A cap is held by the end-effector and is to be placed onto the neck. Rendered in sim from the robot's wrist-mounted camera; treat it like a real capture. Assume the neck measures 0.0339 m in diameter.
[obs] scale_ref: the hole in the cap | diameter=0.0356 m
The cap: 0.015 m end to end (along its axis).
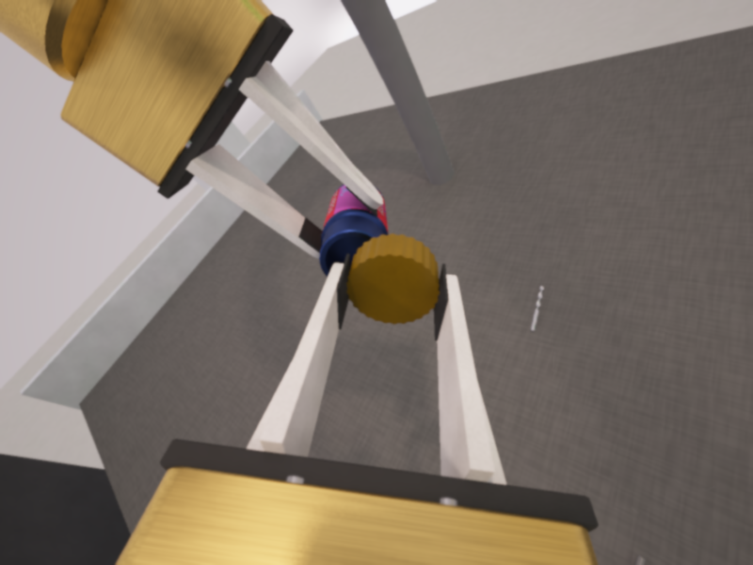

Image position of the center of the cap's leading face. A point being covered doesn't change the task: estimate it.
(394, 270)
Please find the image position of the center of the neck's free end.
(353, 261)
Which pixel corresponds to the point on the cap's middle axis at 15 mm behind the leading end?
(392, 292)
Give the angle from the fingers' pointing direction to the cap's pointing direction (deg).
0°
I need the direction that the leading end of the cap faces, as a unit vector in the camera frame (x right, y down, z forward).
[0.11, -0.64, 0.76]
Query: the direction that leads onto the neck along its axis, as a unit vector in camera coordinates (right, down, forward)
[-0.01, -0.56, 0.83]
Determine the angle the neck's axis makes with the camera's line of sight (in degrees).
31°
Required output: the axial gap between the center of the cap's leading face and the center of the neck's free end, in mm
11.4 mm
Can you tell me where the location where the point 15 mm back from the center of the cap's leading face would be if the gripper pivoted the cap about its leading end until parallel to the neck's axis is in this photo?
(396, 289)
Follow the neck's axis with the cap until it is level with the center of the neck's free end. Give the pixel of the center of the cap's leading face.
(393, 258)
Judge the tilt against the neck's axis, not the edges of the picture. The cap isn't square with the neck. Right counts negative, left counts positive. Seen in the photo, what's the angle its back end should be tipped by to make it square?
-7°
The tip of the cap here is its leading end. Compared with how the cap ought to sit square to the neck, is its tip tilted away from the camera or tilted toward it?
Toward it
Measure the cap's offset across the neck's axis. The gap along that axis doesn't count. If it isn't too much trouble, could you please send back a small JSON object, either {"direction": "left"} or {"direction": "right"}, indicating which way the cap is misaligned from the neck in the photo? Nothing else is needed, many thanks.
{"direction": "right"}
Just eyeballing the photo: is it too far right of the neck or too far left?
It's too far right.
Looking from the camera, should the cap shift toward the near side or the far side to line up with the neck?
Far side
